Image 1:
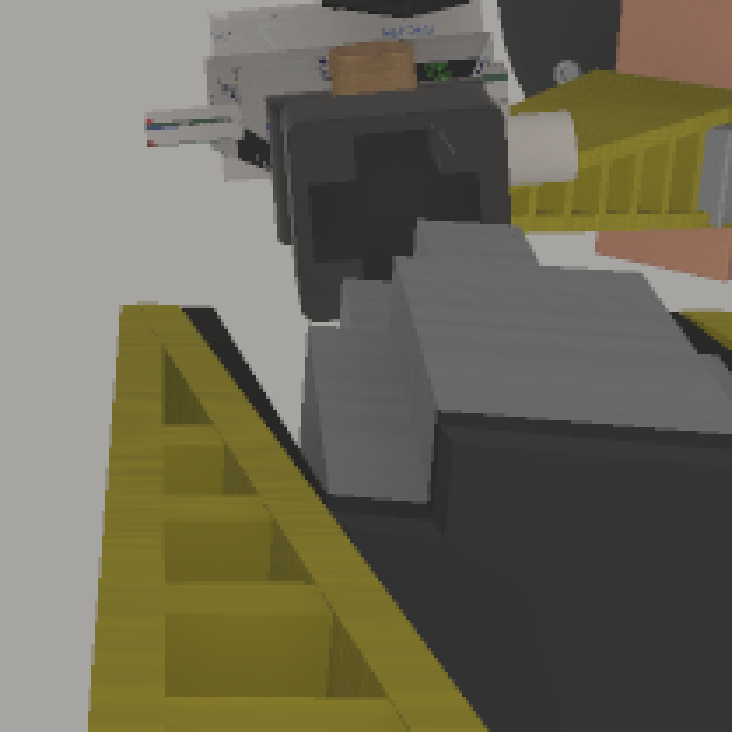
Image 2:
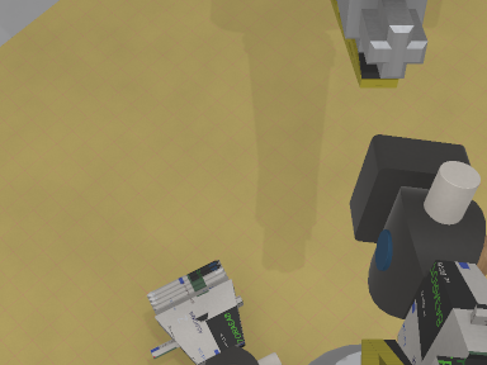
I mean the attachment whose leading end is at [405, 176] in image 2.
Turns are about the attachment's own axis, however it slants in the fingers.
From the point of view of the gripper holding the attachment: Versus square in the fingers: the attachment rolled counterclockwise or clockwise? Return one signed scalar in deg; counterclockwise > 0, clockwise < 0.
-8.3
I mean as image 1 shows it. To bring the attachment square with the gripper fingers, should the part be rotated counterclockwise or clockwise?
Clockwise
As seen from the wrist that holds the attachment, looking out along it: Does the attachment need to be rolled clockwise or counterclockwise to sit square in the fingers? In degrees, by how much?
8.3° counterclockwise
